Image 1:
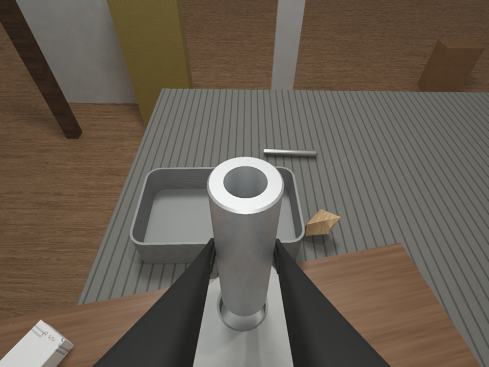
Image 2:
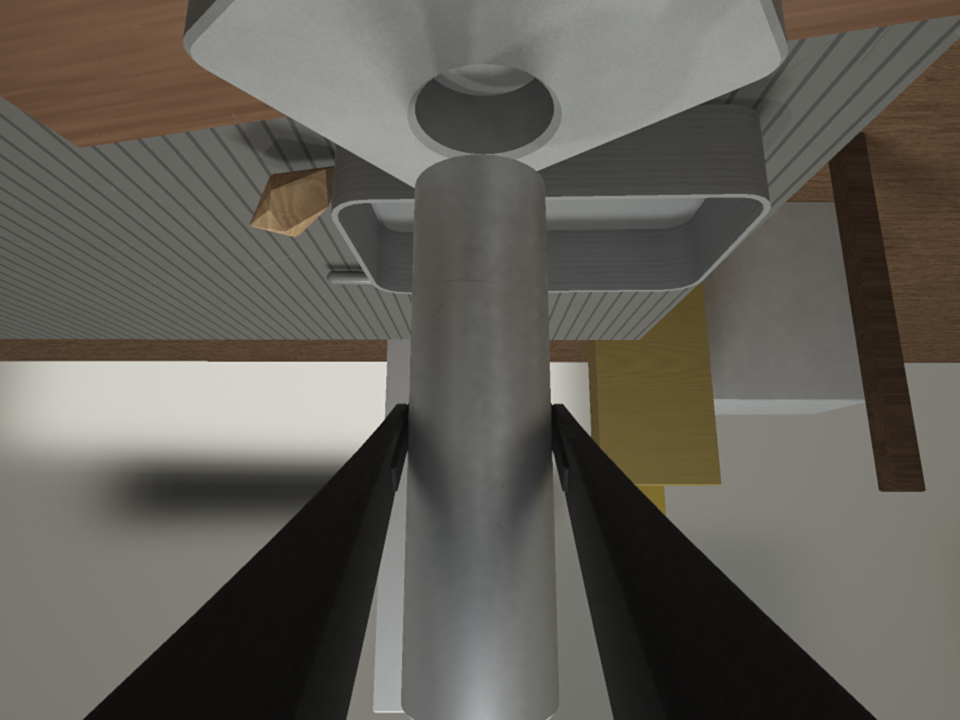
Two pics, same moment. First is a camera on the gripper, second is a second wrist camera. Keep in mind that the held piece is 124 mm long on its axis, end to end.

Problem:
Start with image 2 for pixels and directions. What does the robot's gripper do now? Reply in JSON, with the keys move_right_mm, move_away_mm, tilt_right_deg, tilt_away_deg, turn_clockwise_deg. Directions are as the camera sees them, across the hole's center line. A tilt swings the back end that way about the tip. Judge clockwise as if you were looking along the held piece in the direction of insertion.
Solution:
{"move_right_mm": 1.2, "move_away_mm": -0.8, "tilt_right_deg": 0, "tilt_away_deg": -1, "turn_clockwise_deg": 0}
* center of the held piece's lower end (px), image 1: [244, 292]
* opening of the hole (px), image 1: [242, 303]
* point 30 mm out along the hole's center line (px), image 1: [242, 288]
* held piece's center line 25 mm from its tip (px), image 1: [244, 278]
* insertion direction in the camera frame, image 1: [-0.01, 0.67, 0.74]
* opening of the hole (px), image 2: [484, 120]
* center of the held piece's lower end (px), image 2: [480, 191]
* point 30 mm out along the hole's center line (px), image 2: [484, 221]
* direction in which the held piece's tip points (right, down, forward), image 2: [0.00, -0.98, 0.22]
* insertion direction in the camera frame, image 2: [0.00, -0.97, 0.23]
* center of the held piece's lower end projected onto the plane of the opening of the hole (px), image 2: [480, 122]
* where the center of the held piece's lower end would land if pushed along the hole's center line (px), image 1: [244, 302]
